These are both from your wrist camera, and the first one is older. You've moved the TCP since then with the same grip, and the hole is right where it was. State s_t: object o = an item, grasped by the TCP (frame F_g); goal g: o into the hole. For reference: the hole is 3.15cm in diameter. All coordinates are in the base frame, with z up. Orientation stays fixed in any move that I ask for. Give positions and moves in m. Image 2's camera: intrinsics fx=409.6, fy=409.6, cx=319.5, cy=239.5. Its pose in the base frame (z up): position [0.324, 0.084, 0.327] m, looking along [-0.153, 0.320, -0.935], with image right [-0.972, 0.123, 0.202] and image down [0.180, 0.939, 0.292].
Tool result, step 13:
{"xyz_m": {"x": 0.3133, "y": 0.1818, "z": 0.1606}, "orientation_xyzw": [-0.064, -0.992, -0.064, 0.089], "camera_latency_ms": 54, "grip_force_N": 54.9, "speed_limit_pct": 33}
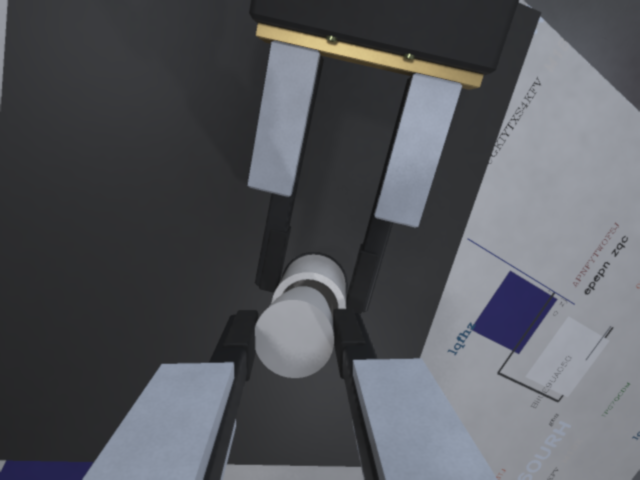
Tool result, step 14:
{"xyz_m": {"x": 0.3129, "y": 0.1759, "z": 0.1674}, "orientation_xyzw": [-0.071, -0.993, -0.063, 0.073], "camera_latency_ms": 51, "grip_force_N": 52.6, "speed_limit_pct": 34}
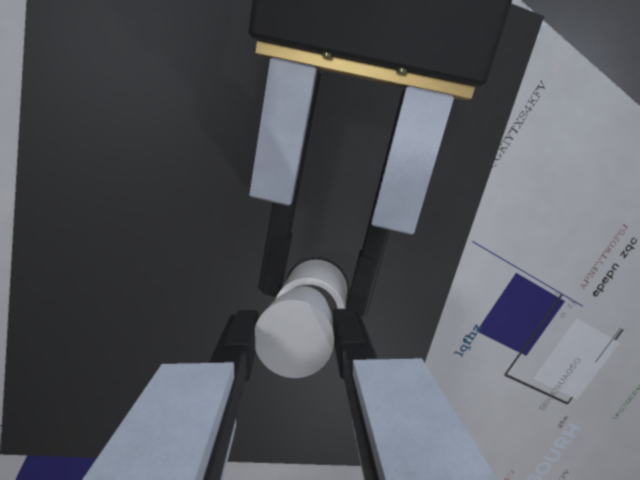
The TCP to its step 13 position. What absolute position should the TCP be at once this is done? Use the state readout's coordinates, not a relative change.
{"x": 0.3133, "y": 0.1818, "z": 0.1606}
